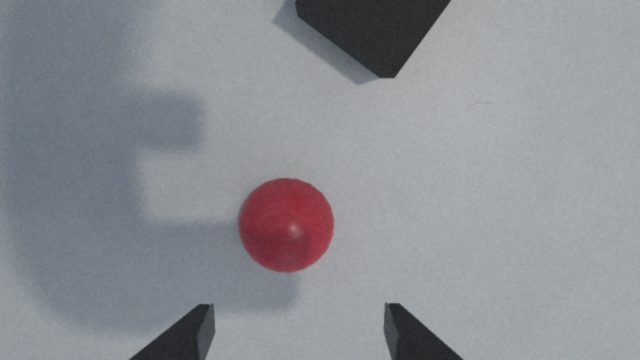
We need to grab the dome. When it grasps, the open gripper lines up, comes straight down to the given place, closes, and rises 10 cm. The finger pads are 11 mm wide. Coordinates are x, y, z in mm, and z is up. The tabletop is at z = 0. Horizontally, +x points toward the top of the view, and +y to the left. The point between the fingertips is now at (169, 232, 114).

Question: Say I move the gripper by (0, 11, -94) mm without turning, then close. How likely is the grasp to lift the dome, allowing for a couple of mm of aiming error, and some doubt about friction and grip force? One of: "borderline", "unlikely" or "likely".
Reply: unlikely
